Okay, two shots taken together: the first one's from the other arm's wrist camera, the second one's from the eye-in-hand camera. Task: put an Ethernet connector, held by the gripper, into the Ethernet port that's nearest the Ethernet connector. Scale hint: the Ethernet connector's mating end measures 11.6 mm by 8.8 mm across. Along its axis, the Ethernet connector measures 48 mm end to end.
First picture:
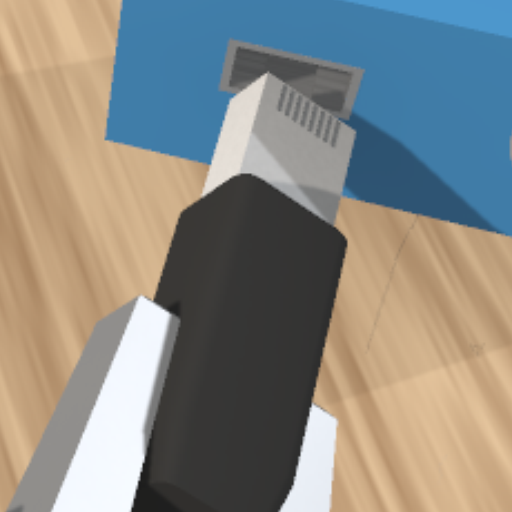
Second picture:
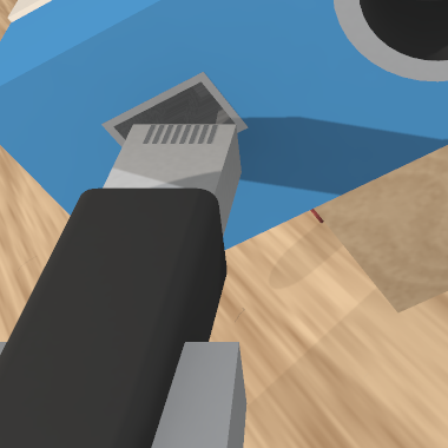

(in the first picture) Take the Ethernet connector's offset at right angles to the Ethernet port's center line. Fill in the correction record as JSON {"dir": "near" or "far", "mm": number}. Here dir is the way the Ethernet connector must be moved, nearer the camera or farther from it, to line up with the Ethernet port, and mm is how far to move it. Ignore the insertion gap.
{"dir": "near", "mm": 1.7}

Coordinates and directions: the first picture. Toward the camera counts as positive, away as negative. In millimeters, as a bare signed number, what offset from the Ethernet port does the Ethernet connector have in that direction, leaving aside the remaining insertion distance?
-1.7

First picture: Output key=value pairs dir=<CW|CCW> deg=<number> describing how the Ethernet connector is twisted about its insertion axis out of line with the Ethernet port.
dir=CW deg=28.3

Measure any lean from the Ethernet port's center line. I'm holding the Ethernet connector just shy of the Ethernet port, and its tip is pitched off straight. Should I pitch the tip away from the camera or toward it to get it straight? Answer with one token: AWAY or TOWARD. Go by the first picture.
TOWARD

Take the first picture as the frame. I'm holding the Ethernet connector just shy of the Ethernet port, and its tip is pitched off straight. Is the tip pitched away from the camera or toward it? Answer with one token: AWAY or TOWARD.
AWAY

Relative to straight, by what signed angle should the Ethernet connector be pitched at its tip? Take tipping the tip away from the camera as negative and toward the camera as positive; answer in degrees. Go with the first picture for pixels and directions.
+4.2°

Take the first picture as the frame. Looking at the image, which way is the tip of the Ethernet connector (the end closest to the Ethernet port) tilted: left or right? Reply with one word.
right

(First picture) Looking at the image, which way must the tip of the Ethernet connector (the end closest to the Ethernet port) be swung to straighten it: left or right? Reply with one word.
left

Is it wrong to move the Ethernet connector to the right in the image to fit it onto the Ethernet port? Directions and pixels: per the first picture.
Yes
